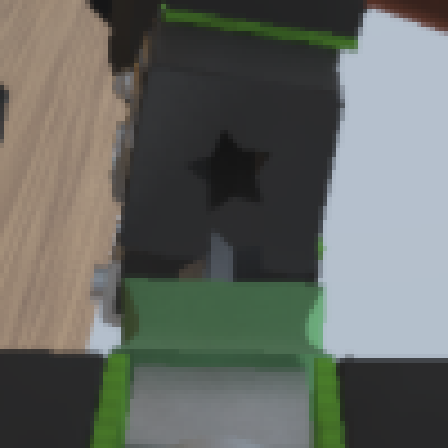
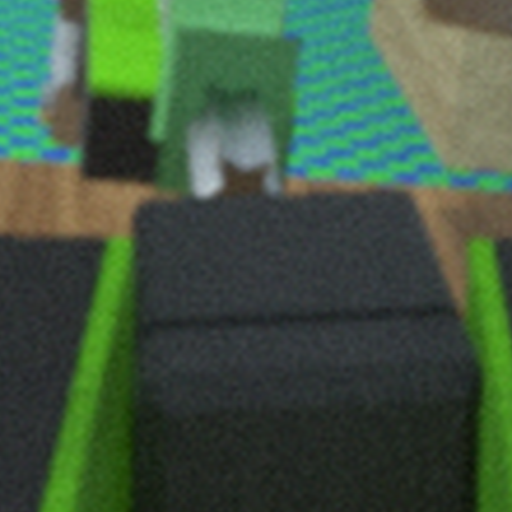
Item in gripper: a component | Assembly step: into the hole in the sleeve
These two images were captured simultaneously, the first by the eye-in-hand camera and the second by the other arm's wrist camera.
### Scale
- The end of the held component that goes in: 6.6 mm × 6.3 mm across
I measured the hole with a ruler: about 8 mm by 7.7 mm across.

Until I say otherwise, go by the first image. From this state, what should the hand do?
Turn the component 7 degrees clockwise, as seen from its tail end. Then push it straight in.
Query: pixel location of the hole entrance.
(230, 172)
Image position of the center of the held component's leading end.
(225, 267)
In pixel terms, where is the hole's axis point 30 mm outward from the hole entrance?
(225, 302)
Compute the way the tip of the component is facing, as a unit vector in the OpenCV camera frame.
[-0.06, -0.16, 0.99]
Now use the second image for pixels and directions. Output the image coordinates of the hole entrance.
(273, 328)
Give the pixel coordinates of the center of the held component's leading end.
(242, 190)
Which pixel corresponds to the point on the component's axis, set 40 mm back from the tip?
(211, 21)
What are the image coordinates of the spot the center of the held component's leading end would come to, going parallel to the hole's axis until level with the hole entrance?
(267, 329)
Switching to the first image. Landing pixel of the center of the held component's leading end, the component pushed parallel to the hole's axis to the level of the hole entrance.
(229, 175)
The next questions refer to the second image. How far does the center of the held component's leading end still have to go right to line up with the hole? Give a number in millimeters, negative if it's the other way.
0
